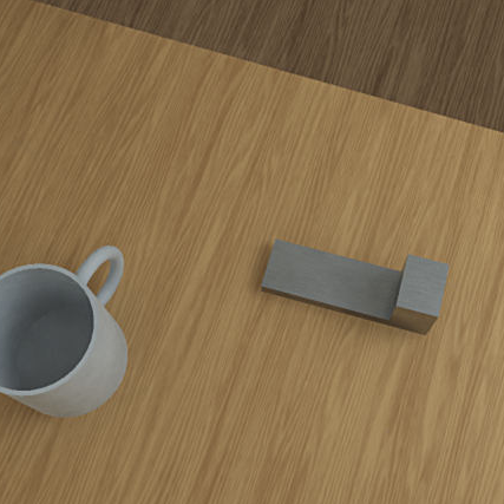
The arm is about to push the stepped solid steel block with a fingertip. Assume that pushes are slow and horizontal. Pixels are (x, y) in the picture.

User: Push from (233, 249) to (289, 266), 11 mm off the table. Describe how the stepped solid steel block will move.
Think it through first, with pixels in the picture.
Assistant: In the picture, it goes mostly right.
The center of mass is at (375, 289).
The push's line passes through the center of mass.
Pushing right, through the center of mass, slides it with almost no turn.
Answer: It slides along with almost no turn.
